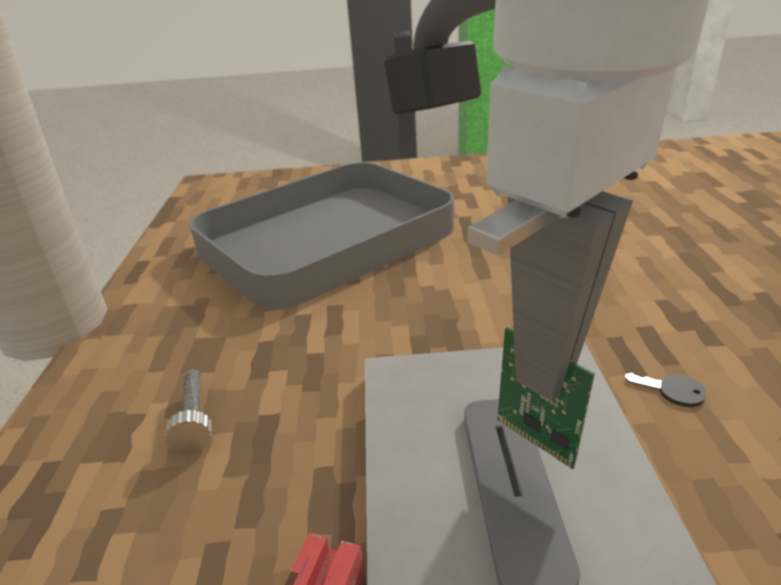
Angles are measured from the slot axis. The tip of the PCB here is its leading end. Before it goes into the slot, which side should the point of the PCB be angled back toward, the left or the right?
It should be angled back toward the right.
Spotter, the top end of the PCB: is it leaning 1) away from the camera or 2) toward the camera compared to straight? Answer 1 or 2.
2
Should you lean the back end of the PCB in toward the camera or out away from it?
away
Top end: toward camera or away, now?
toward
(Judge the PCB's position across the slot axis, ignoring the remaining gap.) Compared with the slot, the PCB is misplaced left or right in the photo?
Right
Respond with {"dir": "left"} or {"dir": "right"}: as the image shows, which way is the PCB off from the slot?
{"dir": "right"}
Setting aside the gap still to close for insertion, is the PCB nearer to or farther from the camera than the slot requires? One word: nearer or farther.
nearer
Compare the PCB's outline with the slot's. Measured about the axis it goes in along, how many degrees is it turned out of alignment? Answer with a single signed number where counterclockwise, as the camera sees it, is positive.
+41 degrees
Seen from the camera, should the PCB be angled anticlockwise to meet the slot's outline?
No
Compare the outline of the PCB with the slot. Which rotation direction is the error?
Counterclockwise
